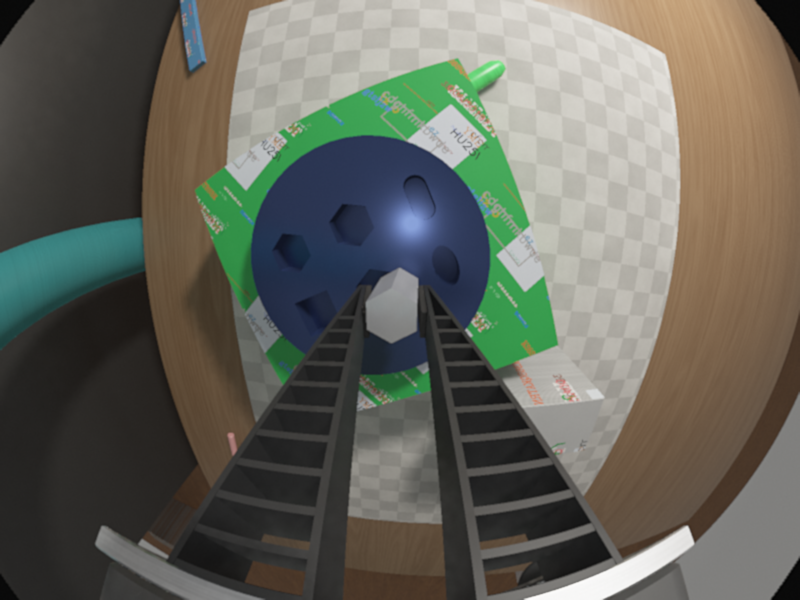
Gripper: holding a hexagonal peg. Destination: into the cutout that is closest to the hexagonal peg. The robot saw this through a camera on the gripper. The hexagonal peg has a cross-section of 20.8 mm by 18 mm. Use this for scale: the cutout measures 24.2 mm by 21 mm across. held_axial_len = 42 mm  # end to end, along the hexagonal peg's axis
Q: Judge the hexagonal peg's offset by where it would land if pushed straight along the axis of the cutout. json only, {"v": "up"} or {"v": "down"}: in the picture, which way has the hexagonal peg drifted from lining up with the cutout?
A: {"v": "up"}
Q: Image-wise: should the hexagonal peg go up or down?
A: Down
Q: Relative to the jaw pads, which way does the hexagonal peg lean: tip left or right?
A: Right
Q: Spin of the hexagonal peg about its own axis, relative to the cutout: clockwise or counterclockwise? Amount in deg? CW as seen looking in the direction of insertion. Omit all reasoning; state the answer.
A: 22° clockwise
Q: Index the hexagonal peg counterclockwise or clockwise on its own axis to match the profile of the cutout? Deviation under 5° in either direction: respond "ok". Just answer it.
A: Counterclockwise
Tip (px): (399, 288)
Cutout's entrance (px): (378, 290)
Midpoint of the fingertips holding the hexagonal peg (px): (394, 297)
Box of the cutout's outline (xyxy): [356, 269, 401, 311]
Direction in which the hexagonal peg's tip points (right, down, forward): [0.08, -0.31, 0.95]
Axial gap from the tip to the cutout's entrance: 2.0 mm
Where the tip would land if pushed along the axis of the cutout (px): (399, 287)
